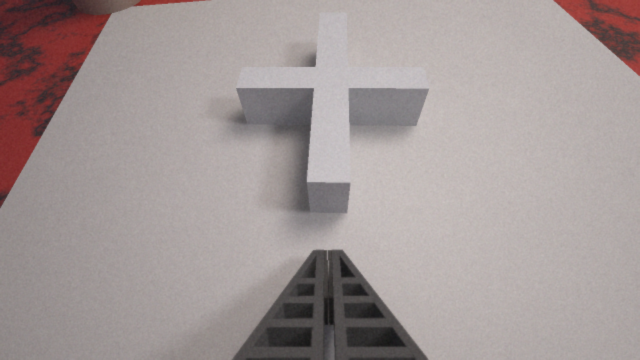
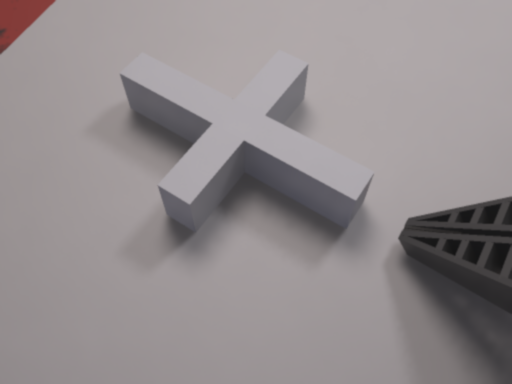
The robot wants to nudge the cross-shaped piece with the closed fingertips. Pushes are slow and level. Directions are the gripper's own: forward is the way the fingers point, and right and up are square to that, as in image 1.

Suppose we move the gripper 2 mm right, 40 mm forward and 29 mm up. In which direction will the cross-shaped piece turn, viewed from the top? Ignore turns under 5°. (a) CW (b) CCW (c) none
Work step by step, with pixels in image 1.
The push goes from [328, 262] to [330, 164].
In image 1, it goes mostly up.
The center of mass is at [331, 97]. Projected to the push's height, it's at [331, 107].
The push's line passes through the center of mass.
Pushing up, through the center of mass, slides it with almost no turn.
Answer: c
